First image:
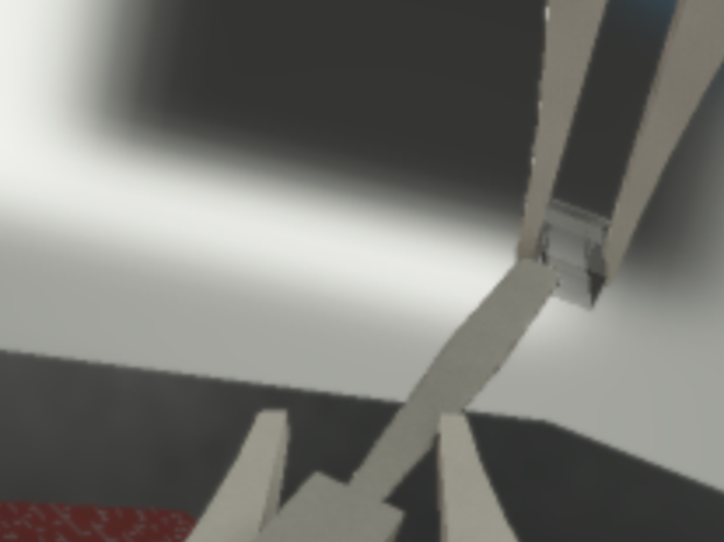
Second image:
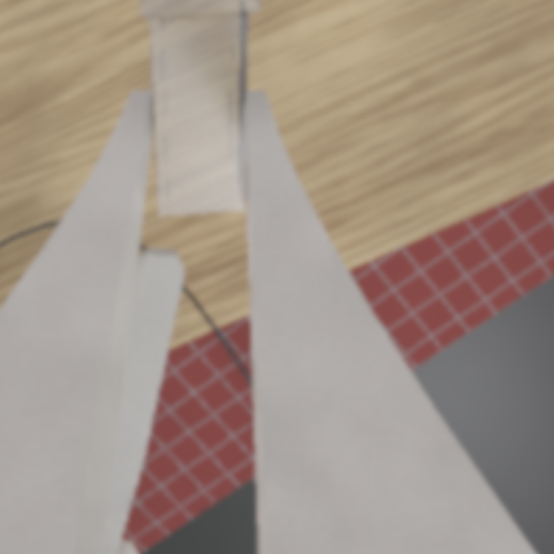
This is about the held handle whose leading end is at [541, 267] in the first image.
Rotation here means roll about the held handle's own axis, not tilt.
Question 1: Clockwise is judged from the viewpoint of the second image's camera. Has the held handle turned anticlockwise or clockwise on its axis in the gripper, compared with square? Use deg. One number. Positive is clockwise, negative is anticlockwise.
-18
